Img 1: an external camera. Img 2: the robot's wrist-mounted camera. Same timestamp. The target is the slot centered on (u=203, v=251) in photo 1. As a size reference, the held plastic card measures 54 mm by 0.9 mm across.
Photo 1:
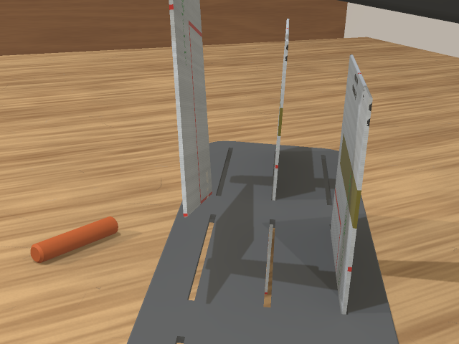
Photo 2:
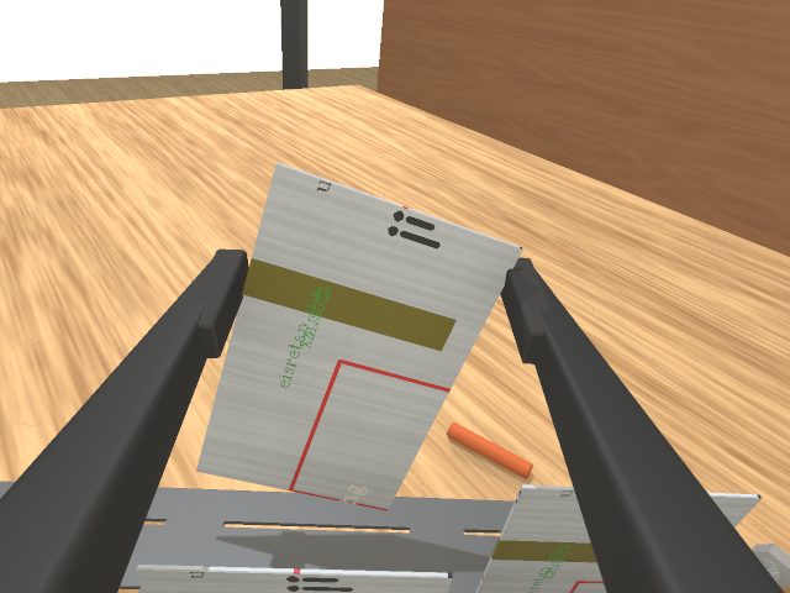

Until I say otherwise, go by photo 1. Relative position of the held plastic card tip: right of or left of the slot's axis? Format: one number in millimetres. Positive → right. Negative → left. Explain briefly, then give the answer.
Leading end at (199, 204), slot at (203, 251)
Gap along the axis ≈ 16.2 mm
Pushed straight in, it lands at (197, 261)
Its miss has a component of 6.0 px left
Scale that way ≈ 3.76 px/mm
Offset = 6.0 / 3.76 = 1.6 mm
Final answer: -1.6
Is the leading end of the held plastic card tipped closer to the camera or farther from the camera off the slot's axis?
Closer
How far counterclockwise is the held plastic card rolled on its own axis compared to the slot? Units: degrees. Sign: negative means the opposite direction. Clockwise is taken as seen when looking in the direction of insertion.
0
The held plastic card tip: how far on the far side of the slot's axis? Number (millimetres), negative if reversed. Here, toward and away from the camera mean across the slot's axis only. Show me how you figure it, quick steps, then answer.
Photo 1: leading end at (199, 204), slot at (203, 251)
Photo 2: leading end at (295, 491), slot at (318, 527)
Let g be the gap along the axis, d the offset away from photo 1's camera, and s the offset to the right in photo 1
s ≈ -1.6 mm
In photo 1 it looks 12.0 mm out along the axis: 0.91 g + 0.42 d = 12.0
In photo 2 it looks -6.4 mm across the axis (right is positive): 1.0 d = -6.4
Solving: g = 16.1 mm, d = -6.4 mm
Final answer: -6.4
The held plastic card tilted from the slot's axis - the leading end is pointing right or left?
Right
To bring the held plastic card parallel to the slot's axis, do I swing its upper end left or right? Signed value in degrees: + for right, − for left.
7
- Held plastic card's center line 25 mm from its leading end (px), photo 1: (193, 106)
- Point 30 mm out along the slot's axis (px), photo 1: (209, 145)
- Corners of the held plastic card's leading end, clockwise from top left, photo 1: (184, 216), (208, 194), (211, 194), (188, 216)
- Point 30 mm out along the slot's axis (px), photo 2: (319, 465)
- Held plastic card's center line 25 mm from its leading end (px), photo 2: (321, 425)
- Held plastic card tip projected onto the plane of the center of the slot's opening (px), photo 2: (296, 523)
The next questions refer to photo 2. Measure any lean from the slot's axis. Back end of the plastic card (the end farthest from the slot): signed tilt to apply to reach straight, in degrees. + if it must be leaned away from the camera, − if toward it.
-6°
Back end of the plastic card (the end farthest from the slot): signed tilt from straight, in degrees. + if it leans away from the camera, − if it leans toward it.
6°
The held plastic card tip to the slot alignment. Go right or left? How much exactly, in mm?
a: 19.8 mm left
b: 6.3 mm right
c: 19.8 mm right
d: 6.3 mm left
b
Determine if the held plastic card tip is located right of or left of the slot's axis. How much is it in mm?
6.3 mm left
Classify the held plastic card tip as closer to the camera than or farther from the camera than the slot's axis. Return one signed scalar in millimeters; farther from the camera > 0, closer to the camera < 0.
1.8
